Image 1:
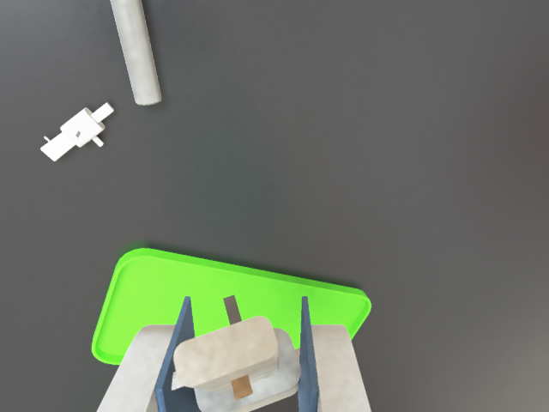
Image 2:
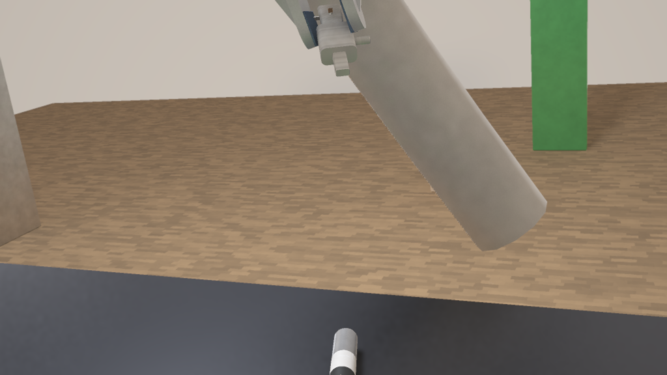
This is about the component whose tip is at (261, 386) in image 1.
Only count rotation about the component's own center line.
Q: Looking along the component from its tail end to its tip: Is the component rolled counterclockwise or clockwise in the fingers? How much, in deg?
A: counterclockwise, 18.7°
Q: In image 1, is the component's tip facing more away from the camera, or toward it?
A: away
